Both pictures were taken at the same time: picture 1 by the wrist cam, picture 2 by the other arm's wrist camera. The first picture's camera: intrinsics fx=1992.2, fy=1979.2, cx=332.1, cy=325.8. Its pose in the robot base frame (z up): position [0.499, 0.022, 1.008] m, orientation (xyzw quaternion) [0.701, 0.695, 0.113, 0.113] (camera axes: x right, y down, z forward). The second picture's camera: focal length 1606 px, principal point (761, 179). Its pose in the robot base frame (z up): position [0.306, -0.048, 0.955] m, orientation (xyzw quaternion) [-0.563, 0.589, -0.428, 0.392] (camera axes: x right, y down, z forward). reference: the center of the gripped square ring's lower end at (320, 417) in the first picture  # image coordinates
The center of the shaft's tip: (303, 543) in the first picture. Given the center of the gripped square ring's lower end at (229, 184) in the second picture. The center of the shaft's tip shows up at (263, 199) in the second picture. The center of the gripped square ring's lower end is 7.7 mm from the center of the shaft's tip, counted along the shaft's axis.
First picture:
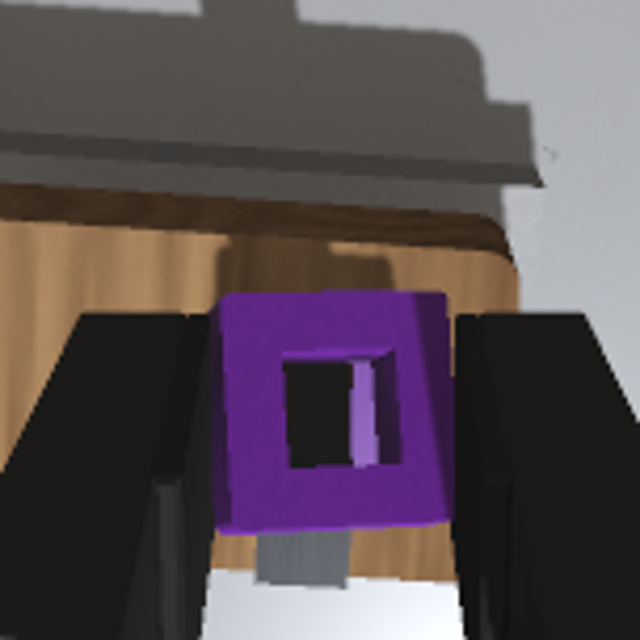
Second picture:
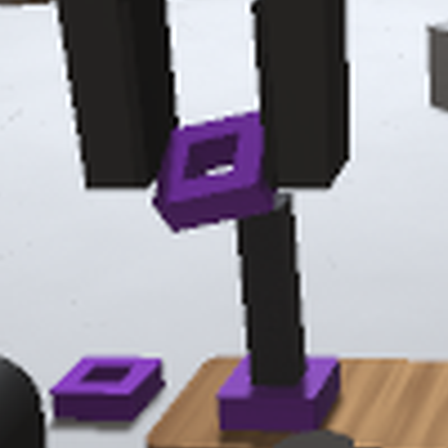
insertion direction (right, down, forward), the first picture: [0.00, -0.31, 0.95]
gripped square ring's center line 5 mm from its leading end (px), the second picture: (215, 163)
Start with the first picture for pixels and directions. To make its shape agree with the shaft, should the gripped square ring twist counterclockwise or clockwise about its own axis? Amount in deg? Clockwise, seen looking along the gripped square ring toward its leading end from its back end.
clockwise, 3.9°
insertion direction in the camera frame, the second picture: [-0.02, 0.94, 0.33]
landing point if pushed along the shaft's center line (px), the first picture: (320, 383)
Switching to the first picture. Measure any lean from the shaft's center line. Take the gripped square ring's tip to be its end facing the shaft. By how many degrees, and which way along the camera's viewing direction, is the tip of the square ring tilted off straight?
27.8° away from the camera
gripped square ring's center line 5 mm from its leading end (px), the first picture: (337, 410)
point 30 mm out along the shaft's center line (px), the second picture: (248, 27)
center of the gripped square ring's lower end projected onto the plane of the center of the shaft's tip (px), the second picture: (234, 229)
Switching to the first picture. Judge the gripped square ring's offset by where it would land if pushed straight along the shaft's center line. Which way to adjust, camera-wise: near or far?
Far.
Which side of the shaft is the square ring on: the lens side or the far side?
the lens side
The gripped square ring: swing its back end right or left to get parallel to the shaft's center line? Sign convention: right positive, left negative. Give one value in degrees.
-13.7
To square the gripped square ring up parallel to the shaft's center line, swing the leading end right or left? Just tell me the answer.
right
